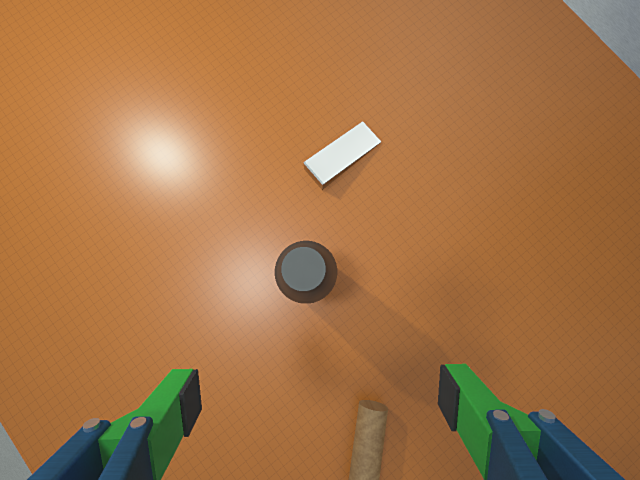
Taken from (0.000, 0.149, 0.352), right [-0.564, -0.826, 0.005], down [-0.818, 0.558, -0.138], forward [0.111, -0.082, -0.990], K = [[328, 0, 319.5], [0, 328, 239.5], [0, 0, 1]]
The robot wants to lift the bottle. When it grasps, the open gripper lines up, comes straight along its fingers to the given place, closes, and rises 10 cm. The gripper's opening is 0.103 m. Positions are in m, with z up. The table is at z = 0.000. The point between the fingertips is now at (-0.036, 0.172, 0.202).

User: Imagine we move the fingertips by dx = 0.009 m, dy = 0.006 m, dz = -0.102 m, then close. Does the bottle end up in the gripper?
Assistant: No

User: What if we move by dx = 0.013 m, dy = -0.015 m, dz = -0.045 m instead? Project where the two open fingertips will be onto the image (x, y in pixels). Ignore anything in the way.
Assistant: (239, 328) and (417, 325)

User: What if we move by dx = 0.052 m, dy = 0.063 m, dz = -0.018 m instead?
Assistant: (46, 361) and (257, 357)

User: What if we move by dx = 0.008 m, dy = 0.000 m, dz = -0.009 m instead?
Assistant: (199, 368) and (421, 364)

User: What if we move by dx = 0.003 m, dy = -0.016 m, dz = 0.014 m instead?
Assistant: (218, 370) and (478, 365)

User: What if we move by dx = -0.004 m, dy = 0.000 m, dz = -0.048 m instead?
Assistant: (233, 368) and (412, 365)

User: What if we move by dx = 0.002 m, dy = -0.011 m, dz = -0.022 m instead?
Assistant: (232, 359) and (438, 355)

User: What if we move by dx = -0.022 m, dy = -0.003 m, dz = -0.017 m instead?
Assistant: (242, 414) and (458, 410)

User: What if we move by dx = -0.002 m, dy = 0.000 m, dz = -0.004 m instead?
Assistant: (206, 390) and (438, 386)
